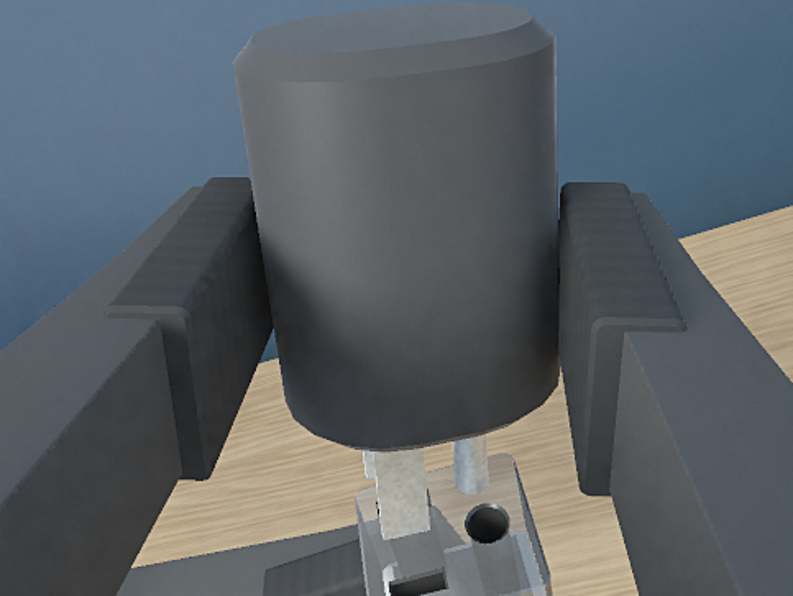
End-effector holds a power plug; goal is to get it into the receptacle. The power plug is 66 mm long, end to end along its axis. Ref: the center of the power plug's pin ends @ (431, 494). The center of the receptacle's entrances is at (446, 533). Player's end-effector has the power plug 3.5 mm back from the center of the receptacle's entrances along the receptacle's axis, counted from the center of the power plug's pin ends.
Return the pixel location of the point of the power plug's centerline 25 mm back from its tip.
(418, 339)
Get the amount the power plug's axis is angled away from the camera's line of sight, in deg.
50
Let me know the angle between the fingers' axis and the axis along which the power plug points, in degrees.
91
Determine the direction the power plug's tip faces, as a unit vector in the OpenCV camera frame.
[0.08, 0.93, 0.36]
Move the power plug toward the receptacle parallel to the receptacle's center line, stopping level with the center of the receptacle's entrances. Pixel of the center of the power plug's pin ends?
(436, 508)
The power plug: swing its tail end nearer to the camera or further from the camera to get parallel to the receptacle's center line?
nearer
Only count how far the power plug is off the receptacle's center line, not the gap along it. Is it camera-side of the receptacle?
No.
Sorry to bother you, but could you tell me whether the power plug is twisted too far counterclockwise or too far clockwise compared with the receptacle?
Counterclockwise
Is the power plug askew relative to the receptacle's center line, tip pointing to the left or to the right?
left
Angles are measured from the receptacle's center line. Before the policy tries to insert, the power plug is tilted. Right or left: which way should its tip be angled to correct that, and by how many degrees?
Right, 9 degrees
